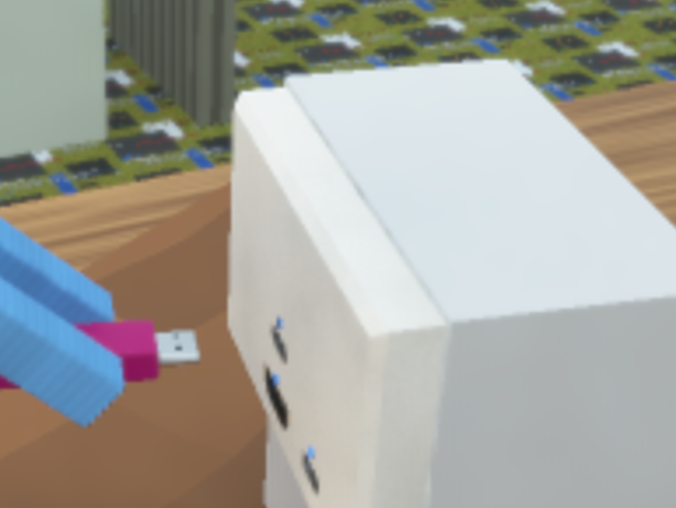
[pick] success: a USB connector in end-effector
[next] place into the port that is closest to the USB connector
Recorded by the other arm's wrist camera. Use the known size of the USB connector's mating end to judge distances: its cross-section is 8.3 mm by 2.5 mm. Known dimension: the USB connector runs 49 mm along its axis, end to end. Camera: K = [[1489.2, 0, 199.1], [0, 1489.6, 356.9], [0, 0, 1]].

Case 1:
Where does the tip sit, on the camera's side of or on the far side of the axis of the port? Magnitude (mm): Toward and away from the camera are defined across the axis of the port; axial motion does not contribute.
Unclear from this view: somewhere between 5 mm to the camera's side and 6 mm to the far side. A closer look or another angle would help.
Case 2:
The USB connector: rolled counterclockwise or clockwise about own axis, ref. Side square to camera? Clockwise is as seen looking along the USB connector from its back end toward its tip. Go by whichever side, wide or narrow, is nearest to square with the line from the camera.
Clockwise
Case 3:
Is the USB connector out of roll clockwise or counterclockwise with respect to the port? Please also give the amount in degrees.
Unclear from this view: probably between 6° clockwise and 28° counterclockwise. I'd look again from closer, or from another side.
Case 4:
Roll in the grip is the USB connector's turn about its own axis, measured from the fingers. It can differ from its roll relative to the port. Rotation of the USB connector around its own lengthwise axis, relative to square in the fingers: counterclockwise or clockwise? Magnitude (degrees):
Can't tell exactly from this view: probably between 27° clockwise and 7° counterclockwise. A closer look or another angle would help.
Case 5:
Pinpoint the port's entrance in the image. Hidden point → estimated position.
(279, 343)
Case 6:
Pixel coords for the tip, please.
(196, 347)
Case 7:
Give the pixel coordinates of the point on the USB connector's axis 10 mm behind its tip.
(137, 350)
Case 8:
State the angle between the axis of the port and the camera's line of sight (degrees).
76°
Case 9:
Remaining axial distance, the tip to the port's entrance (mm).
14 mm
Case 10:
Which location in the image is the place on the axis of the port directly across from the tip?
(198, 353)
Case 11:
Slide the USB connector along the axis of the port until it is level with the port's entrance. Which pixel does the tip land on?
(277, 337)
